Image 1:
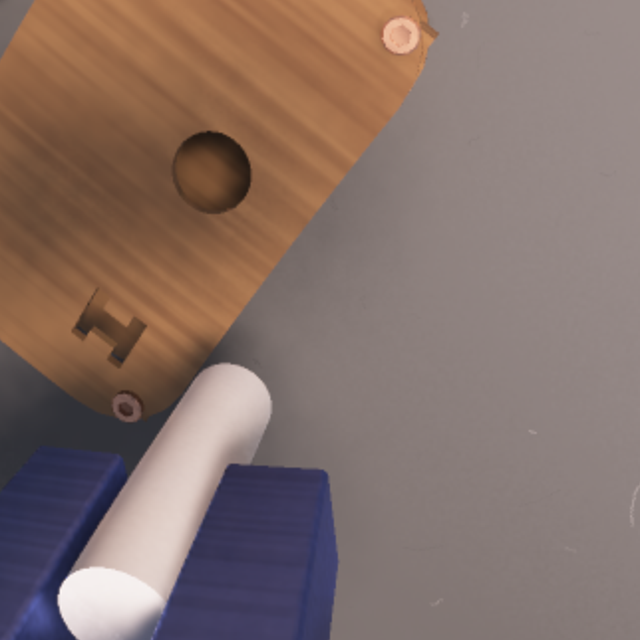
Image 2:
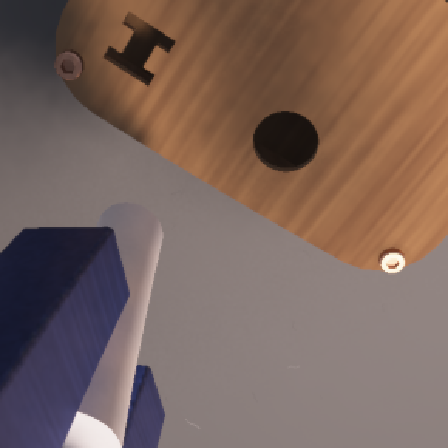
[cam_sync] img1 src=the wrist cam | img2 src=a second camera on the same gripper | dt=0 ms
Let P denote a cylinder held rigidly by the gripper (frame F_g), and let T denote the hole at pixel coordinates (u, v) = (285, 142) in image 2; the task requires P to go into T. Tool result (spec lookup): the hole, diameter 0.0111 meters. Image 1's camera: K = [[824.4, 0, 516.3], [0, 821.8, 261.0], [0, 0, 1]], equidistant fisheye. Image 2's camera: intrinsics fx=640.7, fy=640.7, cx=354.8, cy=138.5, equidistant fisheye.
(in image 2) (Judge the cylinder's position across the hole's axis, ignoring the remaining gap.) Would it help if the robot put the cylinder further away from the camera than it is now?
No
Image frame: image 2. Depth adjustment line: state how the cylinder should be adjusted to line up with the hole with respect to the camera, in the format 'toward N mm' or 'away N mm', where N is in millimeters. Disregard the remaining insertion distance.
toward 13.9 mm
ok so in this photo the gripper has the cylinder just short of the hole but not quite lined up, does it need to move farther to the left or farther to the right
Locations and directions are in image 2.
farther to the right
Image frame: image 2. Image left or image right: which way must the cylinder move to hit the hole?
Image right
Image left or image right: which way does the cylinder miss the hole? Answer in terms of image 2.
Image left
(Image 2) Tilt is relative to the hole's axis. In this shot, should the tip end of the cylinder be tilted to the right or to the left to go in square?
It should be tilted to the right.
